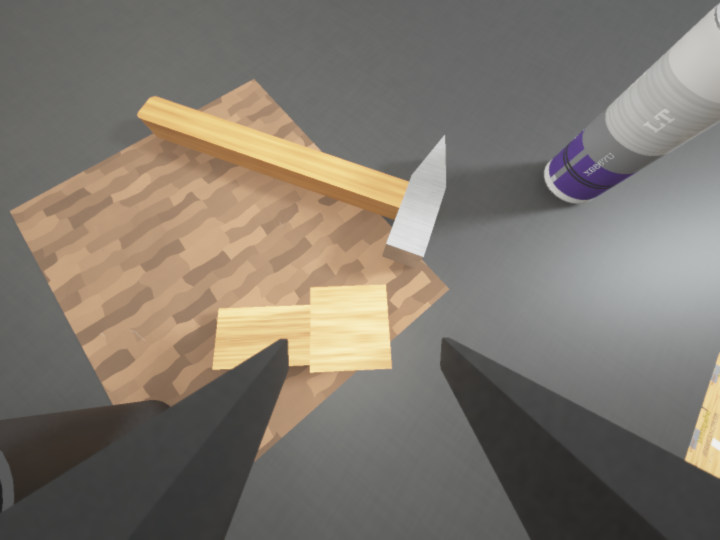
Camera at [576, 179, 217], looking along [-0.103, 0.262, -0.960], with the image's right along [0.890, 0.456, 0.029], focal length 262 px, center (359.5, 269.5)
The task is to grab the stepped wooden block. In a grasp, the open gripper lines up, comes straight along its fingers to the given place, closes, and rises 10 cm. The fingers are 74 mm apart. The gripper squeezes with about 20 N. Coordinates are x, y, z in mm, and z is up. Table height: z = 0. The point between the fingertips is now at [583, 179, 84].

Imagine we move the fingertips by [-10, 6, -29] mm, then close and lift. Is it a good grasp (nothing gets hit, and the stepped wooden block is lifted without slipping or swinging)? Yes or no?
Yes

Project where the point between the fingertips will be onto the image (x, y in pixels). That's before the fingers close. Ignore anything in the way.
[353, 335]

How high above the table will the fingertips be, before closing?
54 mm

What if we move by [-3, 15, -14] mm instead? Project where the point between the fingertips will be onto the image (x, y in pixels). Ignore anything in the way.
[371, 325]

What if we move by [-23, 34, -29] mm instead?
[355, 285]

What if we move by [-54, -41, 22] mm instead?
[195, 385]
